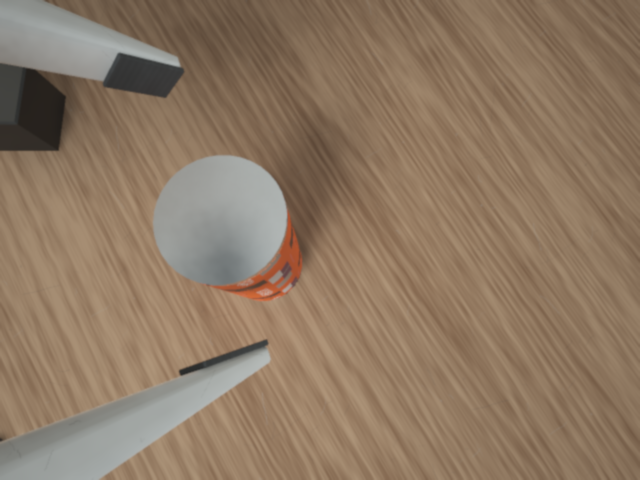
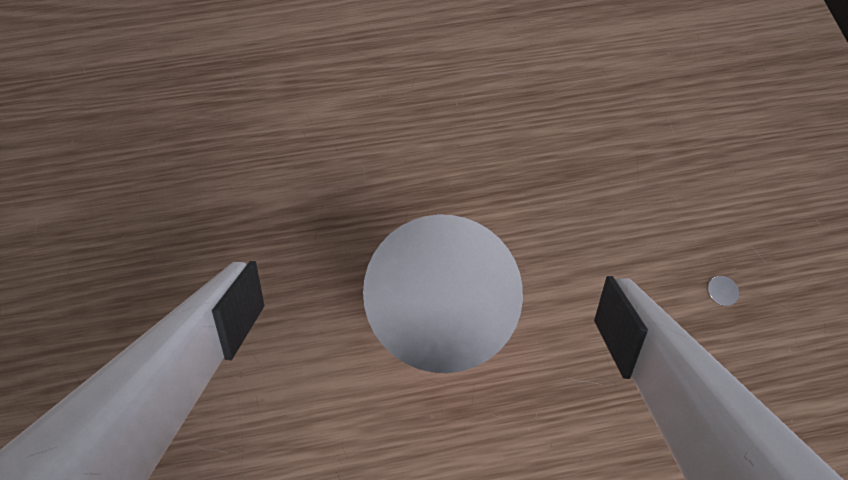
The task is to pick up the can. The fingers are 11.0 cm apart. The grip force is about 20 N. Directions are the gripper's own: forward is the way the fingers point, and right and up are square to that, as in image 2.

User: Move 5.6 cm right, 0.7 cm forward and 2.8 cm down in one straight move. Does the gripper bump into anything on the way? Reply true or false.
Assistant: true
